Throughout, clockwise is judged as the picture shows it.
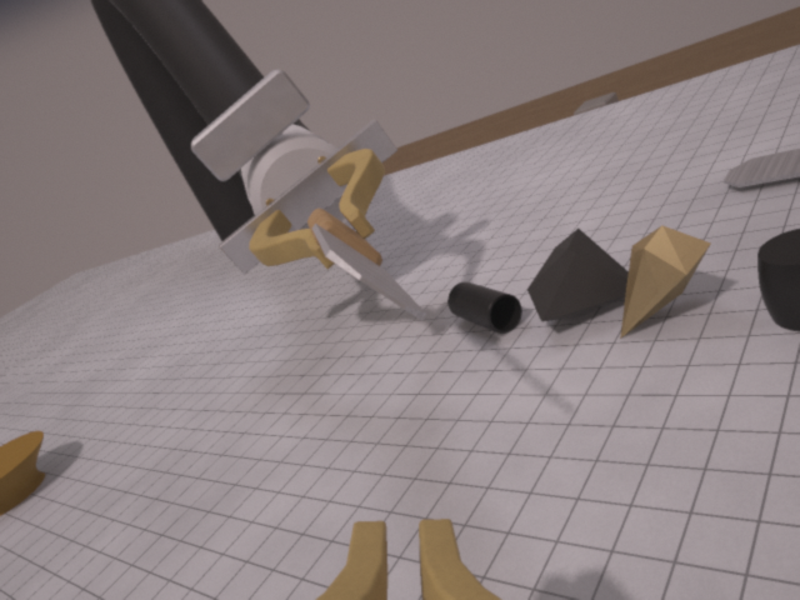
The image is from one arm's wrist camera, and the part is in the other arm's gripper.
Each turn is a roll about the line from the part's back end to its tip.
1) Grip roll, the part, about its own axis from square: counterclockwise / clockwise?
counterclockwise
